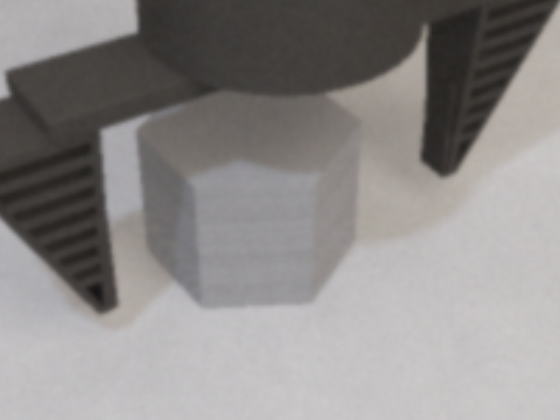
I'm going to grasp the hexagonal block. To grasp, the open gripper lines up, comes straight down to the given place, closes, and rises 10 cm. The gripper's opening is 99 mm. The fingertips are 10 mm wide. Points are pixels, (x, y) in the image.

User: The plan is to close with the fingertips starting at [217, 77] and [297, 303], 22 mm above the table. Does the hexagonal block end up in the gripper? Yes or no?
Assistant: Yes
